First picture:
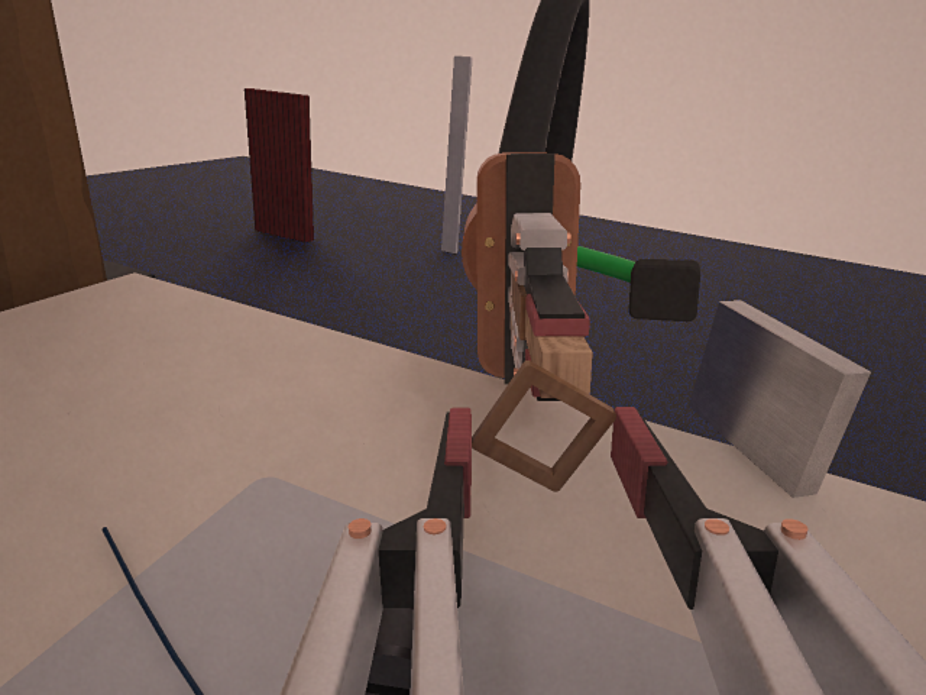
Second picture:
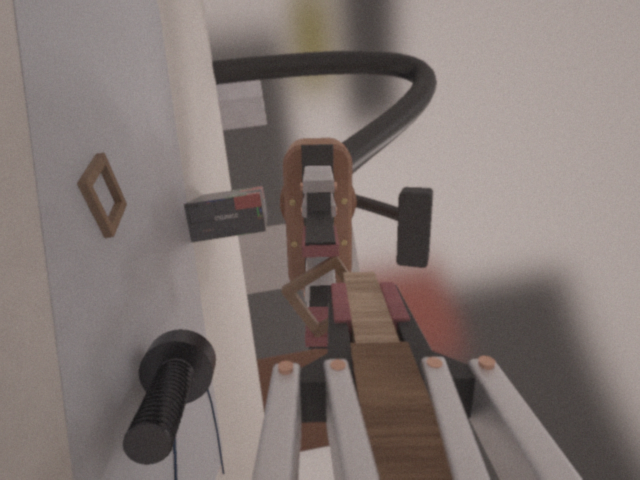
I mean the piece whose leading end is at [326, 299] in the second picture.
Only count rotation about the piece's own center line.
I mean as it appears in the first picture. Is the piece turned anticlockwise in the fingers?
No
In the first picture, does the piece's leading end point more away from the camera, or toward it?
Away
